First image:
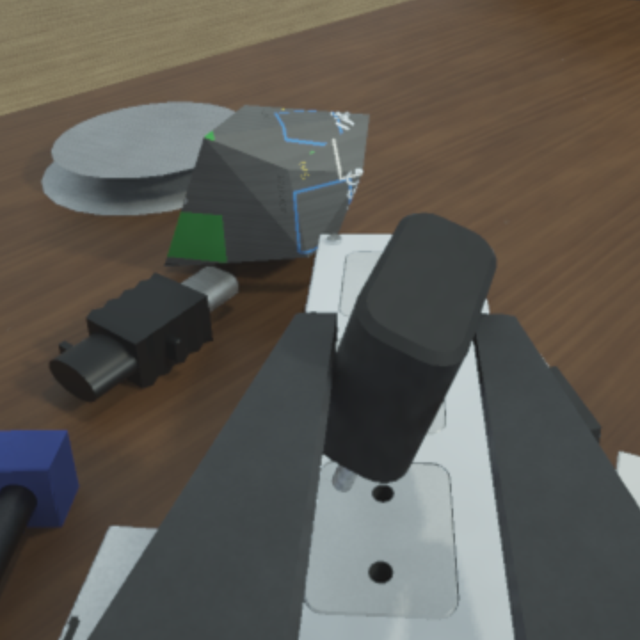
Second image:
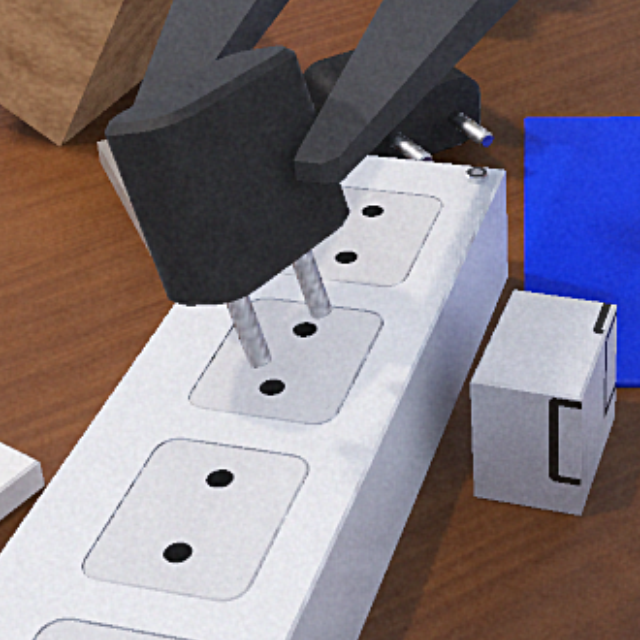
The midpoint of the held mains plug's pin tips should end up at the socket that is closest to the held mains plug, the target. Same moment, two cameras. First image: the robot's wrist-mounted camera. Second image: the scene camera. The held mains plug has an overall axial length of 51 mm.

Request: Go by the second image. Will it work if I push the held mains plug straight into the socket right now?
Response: No. Swing the held mains plug's tail end 13° right and 15° to the near side, pivoting on its tip. Roll it 16° counterclockwise, as seen from its tail end. Move the held mains plug 1 mm left and 11 mm to the far side. Then guide it straight in.
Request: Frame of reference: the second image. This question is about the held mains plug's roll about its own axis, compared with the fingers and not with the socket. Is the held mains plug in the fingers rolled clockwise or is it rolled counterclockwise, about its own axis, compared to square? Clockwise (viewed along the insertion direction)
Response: Clockwise
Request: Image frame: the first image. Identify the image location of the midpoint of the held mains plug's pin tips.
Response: (357, 448)
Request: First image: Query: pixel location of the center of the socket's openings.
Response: (381, 530)
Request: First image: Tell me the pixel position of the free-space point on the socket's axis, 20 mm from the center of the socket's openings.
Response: (379, 455)
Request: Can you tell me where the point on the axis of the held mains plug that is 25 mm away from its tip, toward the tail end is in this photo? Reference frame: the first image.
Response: (391, 370)
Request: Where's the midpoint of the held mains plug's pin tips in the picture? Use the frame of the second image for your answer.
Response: (292, 338)
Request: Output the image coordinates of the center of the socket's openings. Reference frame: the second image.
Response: (289, 357)
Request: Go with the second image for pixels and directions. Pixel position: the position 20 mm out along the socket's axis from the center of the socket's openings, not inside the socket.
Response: (280, 273)
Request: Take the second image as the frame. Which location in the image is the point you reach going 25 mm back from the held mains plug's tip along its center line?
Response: (248, 217)
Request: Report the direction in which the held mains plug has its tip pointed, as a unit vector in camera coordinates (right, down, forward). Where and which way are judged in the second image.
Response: [0.29, 0.91, 0.28]
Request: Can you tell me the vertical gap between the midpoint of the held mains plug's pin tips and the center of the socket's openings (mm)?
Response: 12
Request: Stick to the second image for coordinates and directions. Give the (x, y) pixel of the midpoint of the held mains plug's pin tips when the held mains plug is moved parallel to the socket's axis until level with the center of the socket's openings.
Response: (297, 391)
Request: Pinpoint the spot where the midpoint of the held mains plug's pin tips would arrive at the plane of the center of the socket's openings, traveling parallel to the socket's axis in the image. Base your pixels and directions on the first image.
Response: (359, 492)
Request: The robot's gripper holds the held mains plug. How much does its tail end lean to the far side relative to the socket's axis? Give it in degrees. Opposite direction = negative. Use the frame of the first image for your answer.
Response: -10
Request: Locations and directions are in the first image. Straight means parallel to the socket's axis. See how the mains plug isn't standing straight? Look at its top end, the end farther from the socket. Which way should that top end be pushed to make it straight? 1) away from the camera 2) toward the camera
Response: 1
